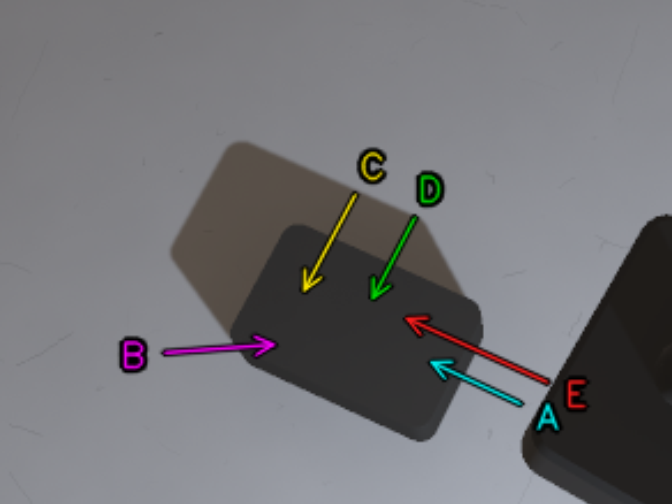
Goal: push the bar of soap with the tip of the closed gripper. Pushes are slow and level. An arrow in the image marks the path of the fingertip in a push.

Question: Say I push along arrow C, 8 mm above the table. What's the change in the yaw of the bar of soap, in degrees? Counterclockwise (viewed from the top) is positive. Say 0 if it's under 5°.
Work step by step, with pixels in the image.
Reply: The push goes from [355, 194] to [304, 289].
In the image, it goes mostly down.
The center of mass is at [359, 333].
The push's line passes left of the center of mass.
Pushing down, left of the center of mass, turns it counterclockwise.
Answer: 25
